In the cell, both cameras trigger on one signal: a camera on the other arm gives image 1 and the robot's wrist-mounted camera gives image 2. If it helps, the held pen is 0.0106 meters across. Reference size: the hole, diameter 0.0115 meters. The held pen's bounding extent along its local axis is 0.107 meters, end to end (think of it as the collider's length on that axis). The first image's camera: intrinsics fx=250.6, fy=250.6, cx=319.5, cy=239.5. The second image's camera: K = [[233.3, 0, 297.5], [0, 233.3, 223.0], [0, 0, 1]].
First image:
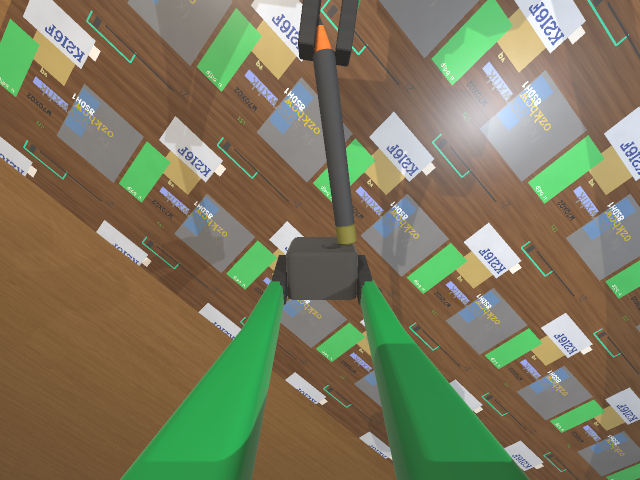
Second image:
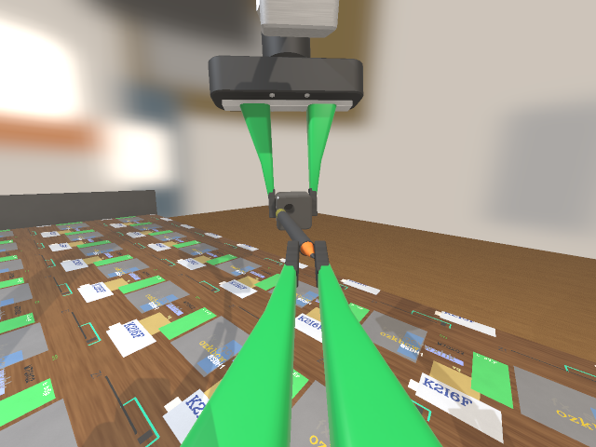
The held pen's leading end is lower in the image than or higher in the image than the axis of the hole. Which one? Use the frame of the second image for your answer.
Lower

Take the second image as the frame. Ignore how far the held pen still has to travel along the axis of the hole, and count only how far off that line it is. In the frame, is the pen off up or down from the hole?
down

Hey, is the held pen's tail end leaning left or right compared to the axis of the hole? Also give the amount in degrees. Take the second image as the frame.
Right, 8 degrees

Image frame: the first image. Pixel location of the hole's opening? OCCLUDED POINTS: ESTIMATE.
(331, 246)

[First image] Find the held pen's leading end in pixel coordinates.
(347, 242)

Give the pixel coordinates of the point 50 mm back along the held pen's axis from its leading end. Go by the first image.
(335, 149)

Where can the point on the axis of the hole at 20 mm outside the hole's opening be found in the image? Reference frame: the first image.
(331, 209)

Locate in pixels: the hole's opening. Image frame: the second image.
(289, 209)

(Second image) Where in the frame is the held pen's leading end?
(280, 213)

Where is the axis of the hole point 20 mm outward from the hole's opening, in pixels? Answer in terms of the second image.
(290, 214)

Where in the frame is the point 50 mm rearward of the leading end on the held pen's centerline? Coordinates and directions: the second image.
(292, 228)

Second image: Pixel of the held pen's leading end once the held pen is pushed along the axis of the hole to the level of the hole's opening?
(280, 213)

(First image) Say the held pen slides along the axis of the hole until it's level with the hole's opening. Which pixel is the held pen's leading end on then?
(347, 244)

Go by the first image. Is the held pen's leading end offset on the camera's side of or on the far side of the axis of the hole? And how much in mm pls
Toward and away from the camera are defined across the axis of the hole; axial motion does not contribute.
Far side, 4.4 mm
